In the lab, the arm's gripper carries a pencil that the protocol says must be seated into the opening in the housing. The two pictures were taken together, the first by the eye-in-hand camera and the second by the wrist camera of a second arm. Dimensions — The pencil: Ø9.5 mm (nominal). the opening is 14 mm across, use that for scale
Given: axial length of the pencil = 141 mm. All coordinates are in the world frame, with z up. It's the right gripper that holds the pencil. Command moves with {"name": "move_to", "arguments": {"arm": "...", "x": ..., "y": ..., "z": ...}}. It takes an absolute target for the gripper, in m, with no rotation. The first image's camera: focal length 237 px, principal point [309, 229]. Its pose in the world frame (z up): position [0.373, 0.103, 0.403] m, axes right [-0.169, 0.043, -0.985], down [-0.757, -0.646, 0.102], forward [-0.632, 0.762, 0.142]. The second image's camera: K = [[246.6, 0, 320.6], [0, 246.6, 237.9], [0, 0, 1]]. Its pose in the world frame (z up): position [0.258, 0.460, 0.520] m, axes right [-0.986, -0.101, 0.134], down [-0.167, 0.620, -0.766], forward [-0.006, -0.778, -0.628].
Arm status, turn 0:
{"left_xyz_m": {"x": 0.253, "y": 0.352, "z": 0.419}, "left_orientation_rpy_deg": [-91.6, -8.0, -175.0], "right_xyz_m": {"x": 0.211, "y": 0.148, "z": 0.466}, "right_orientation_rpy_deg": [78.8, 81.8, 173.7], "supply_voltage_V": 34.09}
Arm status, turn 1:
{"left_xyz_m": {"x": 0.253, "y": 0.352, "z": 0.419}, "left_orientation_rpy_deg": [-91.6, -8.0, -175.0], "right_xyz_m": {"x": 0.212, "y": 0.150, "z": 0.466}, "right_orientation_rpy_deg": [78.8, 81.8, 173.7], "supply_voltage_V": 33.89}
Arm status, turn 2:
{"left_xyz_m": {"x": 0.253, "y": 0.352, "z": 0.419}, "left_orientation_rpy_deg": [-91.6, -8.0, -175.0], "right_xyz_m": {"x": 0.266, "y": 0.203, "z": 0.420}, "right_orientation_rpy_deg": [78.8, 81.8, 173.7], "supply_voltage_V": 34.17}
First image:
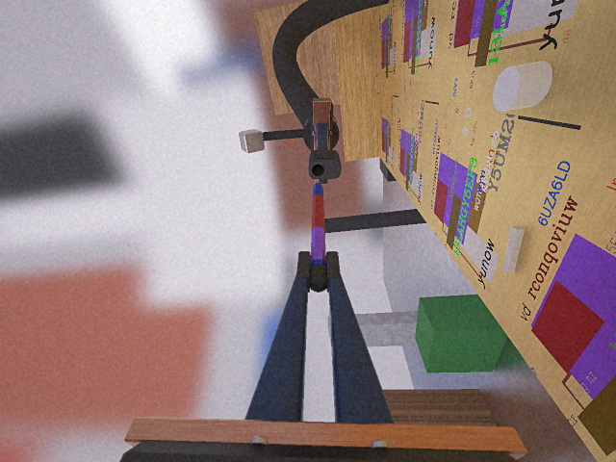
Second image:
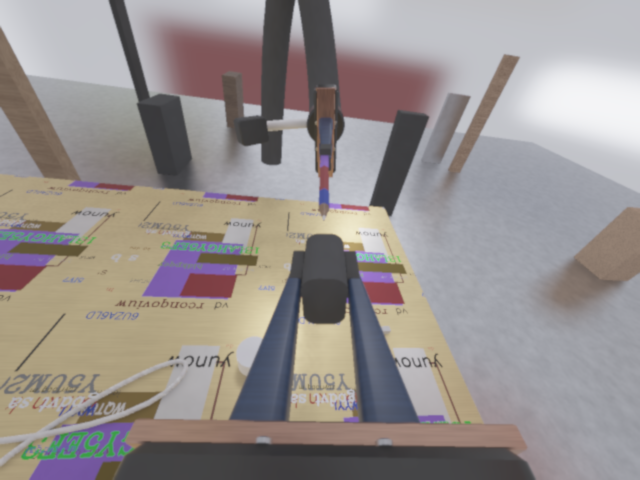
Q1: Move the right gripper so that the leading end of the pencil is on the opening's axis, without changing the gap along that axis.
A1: {"name": "move_to", "arguments": {"arm": "right", "x": 0.265, "y": 0.203, "z": 0.420}}
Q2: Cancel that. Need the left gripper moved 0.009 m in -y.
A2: {"name": "move_to", "arguments": {"arm": "left", "x": 0.253, "y": 0.343, "z": 0.419}}
